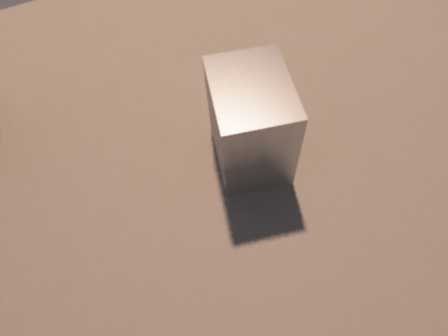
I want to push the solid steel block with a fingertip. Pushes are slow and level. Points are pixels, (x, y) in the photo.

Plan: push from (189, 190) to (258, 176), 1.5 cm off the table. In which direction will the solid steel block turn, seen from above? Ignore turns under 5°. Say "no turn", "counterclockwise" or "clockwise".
counterclockwise
